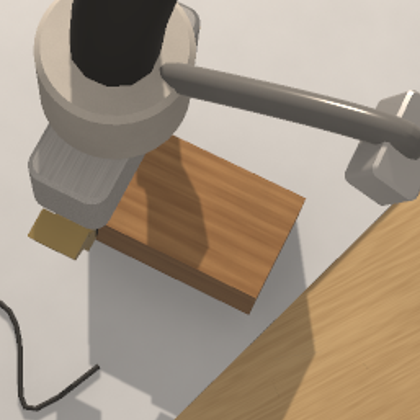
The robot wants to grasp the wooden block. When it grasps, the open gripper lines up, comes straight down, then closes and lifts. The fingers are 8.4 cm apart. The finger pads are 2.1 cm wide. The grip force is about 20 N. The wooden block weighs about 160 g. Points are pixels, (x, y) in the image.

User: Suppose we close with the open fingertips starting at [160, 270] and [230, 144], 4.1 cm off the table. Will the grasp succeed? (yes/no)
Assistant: no
